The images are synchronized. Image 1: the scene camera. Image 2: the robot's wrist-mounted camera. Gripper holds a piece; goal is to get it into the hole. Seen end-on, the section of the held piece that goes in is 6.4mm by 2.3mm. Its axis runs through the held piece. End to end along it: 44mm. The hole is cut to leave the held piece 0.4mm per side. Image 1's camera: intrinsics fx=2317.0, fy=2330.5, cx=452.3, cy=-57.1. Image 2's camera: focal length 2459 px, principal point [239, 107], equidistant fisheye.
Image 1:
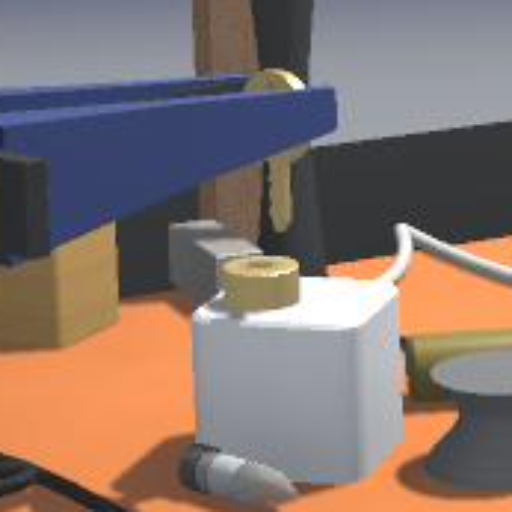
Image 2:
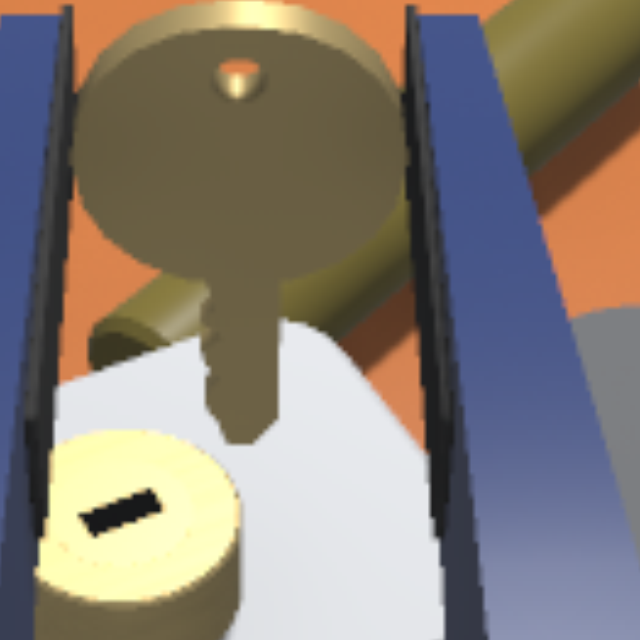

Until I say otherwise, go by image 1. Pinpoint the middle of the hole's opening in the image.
[260, 265]

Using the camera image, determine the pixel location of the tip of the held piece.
[280, 230]

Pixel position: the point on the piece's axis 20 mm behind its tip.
[278, 157]

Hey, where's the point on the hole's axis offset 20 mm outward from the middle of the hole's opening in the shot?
[258, 193]

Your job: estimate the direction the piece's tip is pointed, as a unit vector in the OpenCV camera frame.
[0.03, 0.99, 0.12]

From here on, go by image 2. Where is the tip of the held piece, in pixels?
[239, 435]

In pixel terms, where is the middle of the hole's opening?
[121, 512]

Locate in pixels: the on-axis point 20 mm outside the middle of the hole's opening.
[113, 348]

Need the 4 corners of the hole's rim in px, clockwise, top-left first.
[77, 515], [151, 487], [166, 510], [92, 538]

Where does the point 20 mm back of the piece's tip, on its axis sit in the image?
[239, 257]

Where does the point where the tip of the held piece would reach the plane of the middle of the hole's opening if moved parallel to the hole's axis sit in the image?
[239, 526]

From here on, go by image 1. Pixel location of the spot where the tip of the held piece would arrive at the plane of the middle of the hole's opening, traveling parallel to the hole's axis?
[282, 272]

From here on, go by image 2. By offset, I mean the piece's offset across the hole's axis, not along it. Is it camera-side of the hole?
Yes.

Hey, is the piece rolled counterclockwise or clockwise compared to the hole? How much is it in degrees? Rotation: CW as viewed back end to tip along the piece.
28 degrees clockwise

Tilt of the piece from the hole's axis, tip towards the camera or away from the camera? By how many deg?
0 degrees

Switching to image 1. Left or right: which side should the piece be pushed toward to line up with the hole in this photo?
left

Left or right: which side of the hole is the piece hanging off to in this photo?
right
